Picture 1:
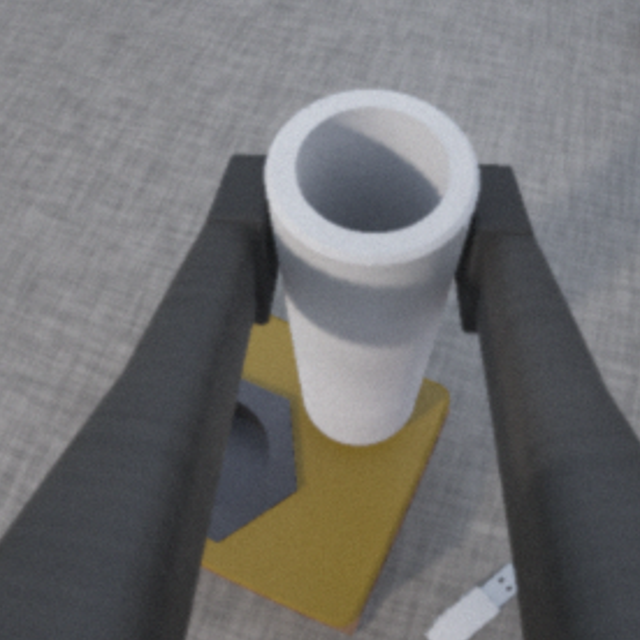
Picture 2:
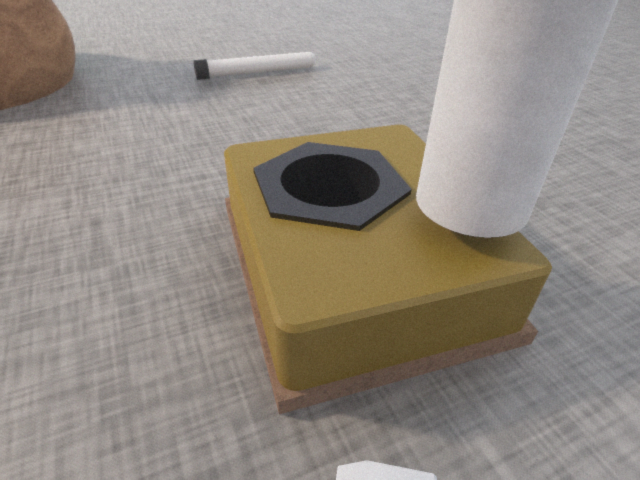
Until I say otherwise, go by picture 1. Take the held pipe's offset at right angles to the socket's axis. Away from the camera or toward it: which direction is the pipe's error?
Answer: Away from the camera.

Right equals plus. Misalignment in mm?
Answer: 43.5 mm

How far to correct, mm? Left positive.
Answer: 43.5 mm

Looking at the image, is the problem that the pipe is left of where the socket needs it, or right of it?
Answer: It's right of it.
